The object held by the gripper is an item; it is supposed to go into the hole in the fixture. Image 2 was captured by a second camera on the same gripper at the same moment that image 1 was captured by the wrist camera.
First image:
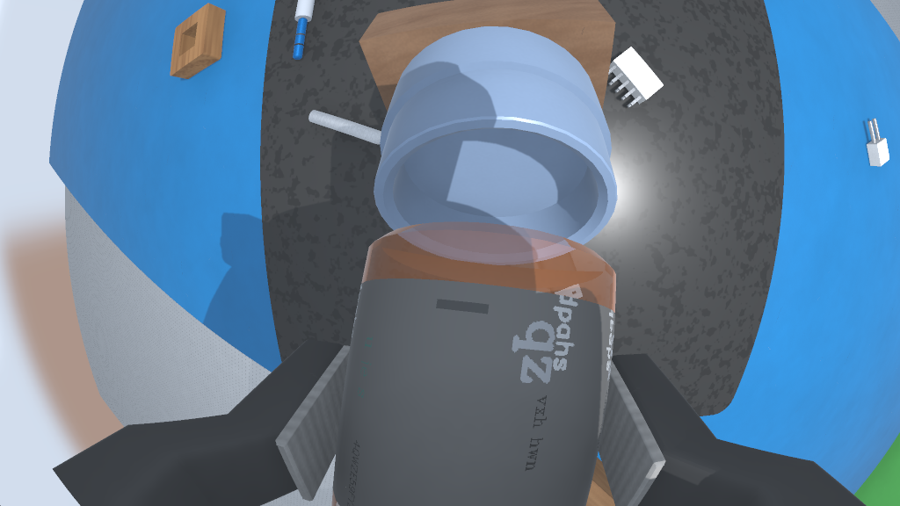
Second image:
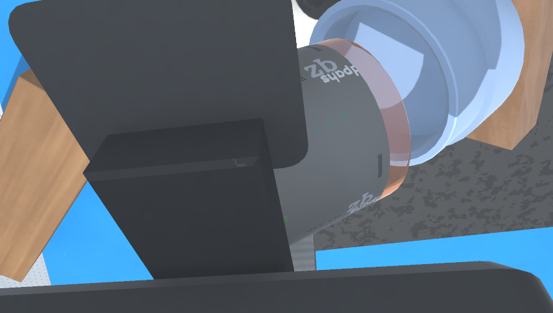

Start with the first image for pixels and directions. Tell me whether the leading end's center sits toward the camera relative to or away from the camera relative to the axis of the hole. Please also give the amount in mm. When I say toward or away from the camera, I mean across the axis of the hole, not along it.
Toward, 7.6 mm

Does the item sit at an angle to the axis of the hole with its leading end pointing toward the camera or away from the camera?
Toward

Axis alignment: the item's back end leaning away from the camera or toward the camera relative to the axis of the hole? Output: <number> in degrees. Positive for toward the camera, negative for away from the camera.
-11

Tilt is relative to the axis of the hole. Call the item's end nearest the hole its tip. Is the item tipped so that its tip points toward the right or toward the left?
Its tip points toward the right.

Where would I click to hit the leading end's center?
(492, 264)

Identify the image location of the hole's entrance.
(495, 213)

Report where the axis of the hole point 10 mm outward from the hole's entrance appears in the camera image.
(494, 249)

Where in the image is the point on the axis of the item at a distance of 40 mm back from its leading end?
(464, 463)

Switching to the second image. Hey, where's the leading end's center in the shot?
(353, 119)

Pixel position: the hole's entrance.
(369, 90)

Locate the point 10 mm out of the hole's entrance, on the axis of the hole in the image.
(349, 103)

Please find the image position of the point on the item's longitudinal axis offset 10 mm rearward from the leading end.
(325, 130)

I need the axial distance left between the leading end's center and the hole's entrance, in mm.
17.5 mm

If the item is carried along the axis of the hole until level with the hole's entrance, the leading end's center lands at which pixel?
(388, 95)

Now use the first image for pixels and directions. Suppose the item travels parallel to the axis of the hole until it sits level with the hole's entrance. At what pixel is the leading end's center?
(493, 194)
